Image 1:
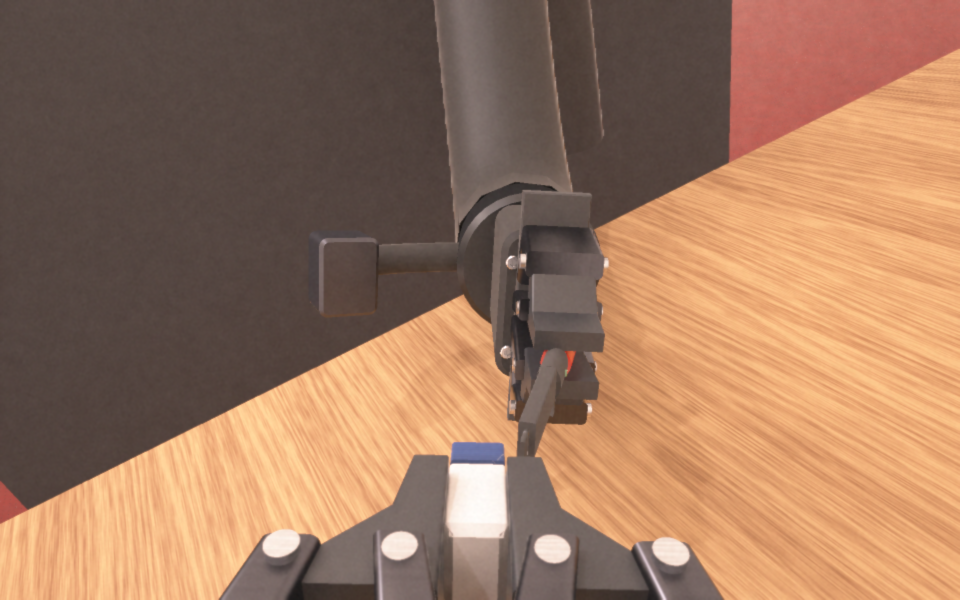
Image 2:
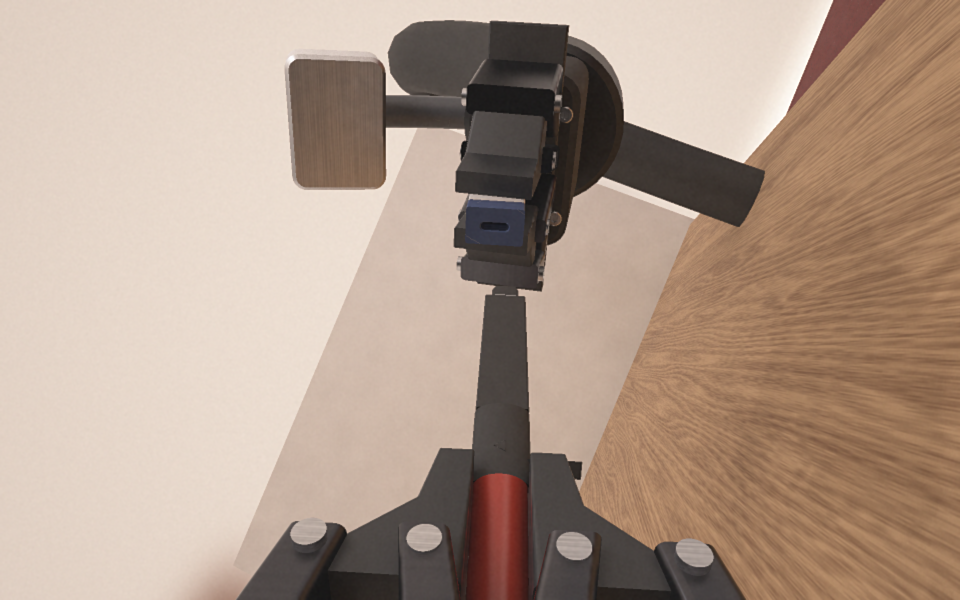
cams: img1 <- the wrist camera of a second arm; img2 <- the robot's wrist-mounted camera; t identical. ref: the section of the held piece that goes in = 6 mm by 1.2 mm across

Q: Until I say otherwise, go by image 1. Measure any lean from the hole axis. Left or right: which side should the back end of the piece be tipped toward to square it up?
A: Left
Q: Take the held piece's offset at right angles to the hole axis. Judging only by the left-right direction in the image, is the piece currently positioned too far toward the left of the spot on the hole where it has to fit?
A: No
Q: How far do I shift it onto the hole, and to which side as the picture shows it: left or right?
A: 9 mm to the left
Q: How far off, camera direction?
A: 4 mm too far from the camera.
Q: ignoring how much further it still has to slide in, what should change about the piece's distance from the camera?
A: make it closer
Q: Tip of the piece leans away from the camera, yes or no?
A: No
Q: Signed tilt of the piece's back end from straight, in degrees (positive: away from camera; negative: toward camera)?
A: +2°
